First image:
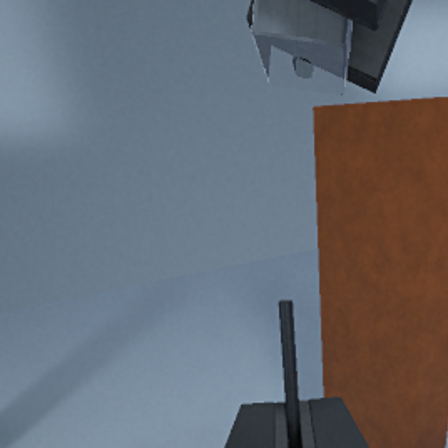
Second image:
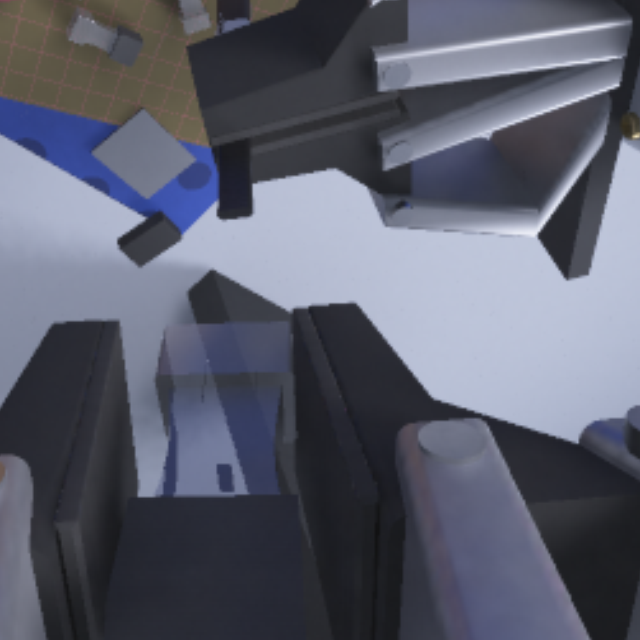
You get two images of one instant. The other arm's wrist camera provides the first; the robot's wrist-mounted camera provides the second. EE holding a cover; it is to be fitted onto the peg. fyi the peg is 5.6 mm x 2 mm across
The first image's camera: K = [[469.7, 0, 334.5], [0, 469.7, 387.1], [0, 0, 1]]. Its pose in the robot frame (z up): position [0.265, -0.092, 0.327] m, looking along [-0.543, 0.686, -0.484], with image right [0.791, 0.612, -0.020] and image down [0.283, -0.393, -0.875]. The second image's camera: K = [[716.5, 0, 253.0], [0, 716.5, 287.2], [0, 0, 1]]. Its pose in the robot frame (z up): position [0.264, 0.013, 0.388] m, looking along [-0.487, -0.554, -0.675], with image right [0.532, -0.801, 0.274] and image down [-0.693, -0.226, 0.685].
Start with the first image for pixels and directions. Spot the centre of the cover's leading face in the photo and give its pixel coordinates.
[302, 68]

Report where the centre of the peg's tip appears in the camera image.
[285, 301]

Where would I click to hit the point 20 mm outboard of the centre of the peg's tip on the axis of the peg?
[276, 155]

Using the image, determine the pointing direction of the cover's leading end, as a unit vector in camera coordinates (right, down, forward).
[-0.13, 0.97, 0.21]

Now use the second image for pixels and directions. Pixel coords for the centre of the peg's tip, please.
[235, 214]

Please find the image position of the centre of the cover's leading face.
[231, 357]

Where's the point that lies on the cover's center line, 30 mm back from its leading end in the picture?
[214, 594]

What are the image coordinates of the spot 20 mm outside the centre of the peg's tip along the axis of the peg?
[236, 313]

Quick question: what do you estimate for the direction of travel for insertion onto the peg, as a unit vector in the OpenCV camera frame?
[-0.02, -0.74, 0.67]

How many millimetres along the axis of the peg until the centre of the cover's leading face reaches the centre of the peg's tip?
30.6 mm

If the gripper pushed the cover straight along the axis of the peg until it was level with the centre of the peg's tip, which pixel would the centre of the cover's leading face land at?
[231, 192]

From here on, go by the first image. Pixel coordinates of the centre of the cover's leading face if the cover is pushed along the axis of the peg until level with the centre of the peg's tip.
[314, 299]

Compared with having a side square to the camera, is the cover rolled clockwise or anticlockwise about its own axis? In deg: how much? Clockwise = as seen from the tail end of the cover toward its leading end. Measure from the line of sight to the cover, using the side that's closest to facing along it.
clockwise, 7°

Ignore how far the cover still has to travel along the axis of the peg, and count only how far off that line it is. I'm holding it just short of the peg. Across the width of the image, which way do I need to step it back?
To the left.

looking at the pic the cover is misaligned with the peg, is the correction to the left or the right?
to the left

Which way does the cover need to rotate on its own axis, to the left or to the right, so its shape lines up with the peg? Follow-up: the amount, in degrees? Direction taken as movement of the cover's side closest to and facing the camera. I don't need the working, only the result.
right, 4°

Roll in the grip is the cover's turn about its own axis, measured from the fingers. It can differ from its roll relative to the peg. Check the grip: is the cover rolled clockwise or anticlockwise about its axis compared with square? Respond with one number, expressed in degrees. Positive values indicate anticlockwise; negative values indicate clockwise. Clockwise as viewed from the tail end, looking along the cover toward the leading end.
3

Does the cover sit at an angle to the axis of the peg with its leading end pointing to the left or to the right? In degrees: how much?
left, 10°

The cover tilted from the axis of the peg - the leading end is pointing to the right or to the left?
left
